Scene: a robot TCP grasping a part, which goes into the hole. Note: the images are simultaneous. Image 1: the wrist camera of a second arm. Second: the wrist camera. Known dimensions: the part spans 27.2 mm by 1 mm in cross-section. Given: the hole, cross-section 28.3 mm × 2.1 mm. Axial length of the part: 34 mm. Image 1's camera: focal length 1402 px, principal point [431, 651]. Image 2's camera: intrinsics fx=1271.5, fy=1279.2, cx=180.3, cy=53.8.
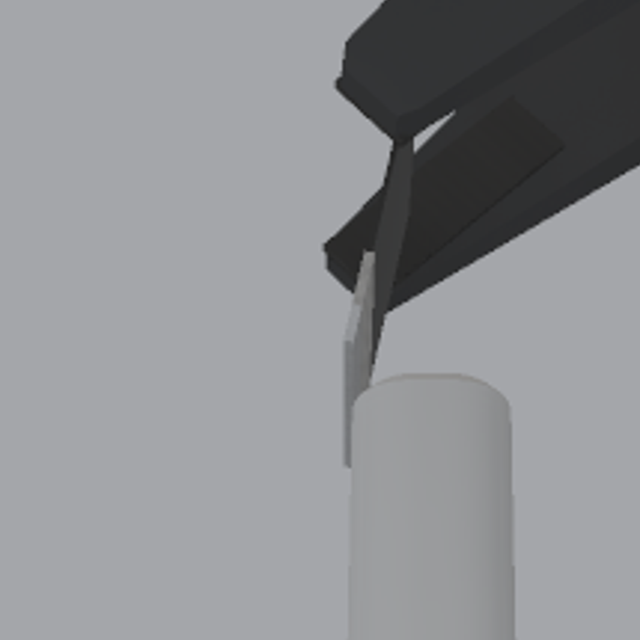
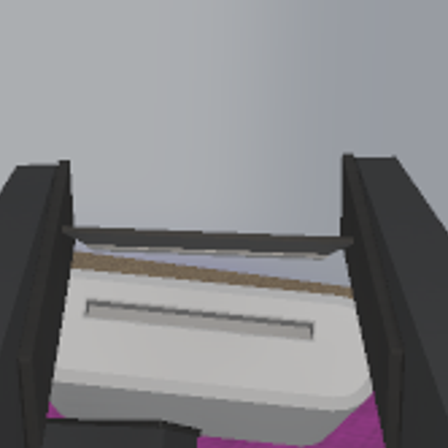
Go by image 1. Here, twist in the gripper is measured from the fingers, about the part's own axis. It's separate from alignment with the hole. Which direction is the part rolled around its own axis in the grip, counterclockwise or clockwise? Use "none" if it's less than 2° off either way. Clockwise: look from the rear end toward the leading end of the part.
Clockwise

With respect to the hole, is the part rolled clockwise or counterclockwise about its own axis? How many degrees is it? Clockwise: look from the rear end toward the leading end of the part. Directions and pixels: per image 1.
Counterclockwise, 3.4°

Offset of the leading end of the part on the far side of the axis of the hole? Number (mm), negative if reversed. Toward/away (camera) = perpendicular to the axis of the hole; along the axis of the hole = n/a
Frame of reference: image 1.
0.6

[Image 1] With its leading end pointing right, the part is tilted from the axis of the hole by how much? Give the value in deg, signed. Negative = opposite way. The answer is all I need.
-10.7

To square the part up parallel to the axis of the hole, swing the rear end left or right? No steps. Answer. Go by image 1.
Left
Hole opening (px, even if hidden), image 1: [411, 483]
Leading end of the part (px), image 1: [348, 409]
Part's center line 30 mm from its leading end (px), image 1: [404, 171]
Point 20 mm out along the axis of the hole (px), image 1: [412, 311]
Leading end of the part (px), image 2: [208, 251]
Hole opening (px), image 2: [198, 319]
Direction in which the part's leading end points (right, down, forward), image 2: [0.02, 0.20, 0.98]
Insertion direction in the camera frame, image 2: [0.00, 0.37, 0.93]
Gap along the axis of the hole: 8.6 mm
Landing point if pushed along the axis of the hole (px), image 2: [206, 267]
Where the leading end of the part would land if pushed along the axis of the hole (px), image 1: [346, 484]
